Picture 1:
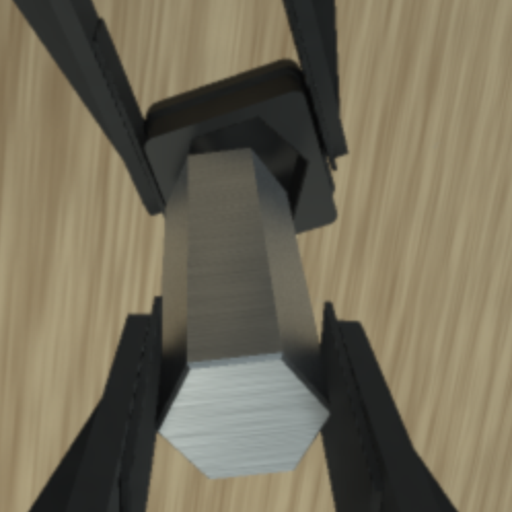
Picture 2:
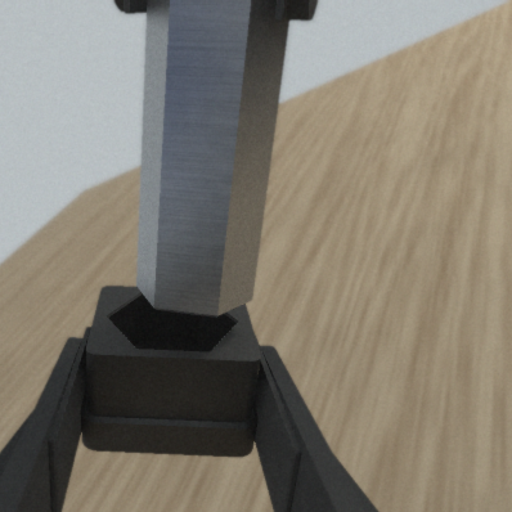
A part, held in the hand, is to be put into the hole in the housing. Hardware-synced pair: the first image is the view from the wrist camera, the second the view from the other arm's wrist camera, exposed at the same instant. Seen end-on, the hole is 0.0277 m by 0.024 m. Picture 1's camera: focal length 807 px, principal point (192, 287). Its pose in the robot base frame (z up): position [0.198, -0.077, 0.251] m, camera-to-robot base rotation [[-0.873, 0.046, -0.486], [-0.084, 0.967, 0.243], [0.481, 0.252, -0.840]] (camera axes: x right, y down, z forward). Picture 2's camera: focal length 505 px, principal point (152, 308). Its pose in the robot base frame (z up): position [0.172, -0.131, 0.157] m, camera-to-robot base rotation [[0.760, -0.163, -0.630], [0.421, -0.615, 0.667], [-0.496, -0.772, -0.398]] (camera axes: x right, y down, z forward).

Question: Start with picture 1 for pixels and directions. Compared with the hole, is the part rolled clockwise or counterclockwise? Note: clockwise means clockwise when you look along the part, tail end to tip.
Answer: clockwise

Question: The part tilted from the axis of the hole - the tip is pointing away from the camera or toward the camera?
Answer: toward

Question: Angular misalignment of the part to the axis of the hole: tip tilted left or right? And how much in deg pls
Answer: left, 0.9 degrees

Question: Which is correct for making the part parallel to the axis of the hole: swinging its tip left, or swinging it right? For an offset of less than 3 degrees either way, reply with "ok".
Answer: ok

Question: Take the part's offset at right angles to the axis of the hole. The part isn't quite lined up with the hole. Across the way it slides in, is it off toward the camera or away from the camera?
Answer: away

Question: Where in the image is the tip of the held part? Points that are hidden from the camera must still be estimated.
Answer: (225, 198)

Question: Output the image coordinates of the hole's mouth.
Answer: (243, 182)

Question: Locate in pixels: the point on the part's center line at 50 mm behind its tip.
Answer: (237, 349)

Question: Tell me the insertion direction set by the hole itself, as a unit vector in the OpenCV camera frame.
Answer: [0.02, -0.46, 0.89]

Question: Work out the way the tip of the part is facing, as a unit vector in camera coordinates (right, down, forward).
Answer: [0.00, -0.55, 0.84]

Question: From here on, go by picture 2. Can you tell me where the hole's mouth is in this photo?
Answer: (172, 318)

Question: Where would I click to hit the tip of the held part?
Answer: (193, 295)

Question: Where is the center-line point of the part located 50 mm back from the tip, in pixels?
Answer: (215, 23)

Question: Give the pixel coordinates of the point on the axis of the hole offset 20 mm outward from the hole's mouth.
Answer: (178, 230)

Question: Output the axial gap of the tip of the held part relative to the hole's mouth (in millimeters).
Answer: 5.8 mm

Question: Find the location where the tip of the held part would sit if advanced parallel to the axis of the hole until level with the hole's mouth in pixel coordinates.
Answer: (191, 319)

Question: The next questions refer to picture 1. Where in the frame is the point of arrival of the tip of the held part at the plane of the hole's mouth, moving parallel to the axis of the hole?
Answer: (225, 188)

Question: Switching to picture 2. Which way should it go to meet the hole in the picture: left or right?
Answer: Left

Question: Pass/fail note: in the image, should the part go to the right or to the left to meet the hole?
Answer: To the left

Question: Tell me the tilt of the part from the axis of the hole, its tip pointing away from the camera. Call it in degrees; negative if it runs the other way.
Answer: -5.6
